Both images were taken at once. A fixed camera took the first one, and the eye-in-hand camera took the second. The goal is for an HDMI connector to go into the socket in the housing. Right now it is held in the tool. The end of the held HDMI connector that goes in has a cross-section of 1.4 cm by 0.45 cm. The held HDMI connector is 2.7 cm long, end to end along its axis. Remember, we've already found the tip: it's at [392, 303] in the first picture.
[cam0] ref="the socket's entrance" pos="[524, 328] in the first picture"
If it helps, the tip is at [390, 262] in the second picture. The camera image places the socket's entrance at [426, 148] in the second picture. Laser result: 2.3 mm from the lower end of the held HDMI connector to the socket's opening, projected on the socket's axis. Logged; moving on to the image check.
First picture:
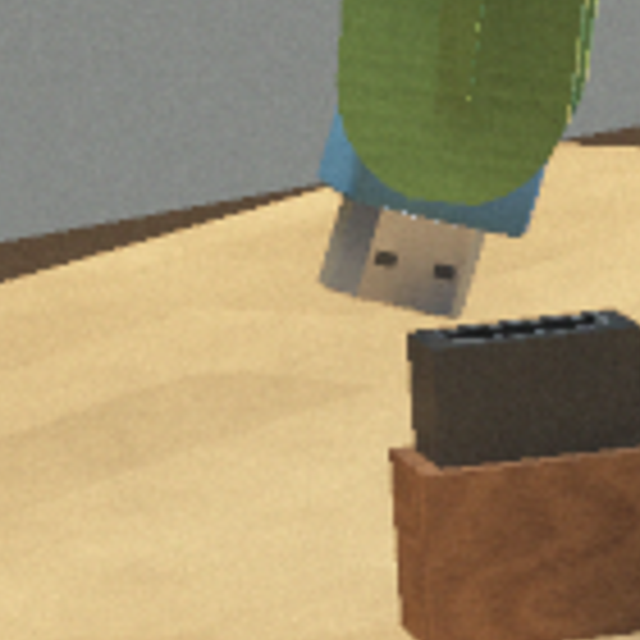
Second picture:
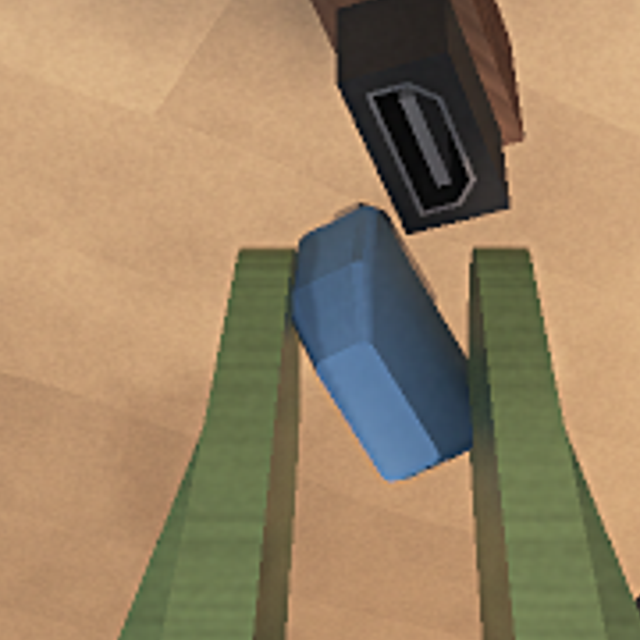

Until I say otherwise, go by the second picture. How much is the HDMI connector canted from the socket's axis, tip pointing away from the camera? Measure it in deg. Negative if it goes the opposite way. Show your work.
If it were straight, the HDMI connector would be seen about 46° from end-on
It's seen about 26° from end-on
Its rear end leans 46 - 26 = 20° towards the camera, so its tip points away from the camera
=> 20
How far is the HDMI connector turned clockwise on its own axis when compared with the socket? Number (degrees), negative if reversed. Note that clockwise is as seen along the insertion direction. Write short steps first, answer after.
Across its tip, its midline runs from [370, 272] to [411, 252]
Matched to the socket, that would run from [368, 268] to [413, 256]
So it's rolled about 10° counterclockwise
=> -10
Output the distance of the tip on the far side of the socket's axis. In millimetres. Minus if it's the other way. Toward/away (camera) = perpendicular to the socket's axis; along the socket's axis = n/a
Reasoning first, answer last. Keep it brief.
The second picture: tip at [390, 262], socket at [426, 148]
The first picture: tip at [392, 303], socket at [524, 328]
Let g be the gap along the axis, d the offset away from the second picture's camera, and s the offset to the right in the second picture
s ≈ -3.8 mm
In the second picture it looks 10.6 mm out along the axis: 0.66 g + 0.75 d + 0.02 s = 10.6
In the first picture it looks 3.1 mm out along the axis: 0.98 g + 0.01 d - 0.18 s = 3.1
Solving: g = 2.3 mm, d = 12.2 mm
=> 12.2
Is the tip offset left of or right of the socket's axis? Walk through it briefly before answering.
Tip at [390, 262], socket at [426, 148]
Gap along the axis ≈ 2.3 mm
Pushed straight in, it lands at [390, 244]
Its miss has a component of 40.8 px left
Scale that way ≈ 10.69 px/mm
Offset = 40.8 / 10.69 = 3.8 mm
=> Left
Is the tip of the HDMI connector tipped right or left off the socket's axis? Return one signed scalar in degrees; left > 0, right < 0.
-3
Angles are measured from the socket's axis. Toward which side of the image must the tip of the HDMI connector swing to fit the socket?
Left
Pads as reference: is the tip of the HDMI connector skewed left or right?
Right
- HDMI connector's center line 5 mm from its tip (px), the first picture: [408, 252]
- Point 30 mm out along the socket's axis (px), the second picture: [443, 413]
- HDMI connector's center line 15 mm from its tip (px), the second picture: [383, 340]
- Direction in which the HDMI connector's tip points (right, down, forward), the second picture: [0.04, -0.30, 0.95]
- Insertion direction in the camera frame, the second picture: [-0.02, -0.61, 0.80]
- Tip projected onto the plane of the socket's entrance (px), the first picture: [394, 328]
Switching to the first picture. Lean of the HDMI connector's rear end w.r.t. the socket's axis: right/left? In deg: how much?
20° right
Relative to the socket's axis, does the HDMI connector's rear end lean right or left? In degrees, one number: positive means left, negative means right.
-20
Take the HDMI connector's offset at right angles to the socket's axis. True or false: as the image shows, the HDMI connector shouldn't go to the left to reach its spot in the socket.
True
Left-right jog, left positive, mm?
-11.9 mm
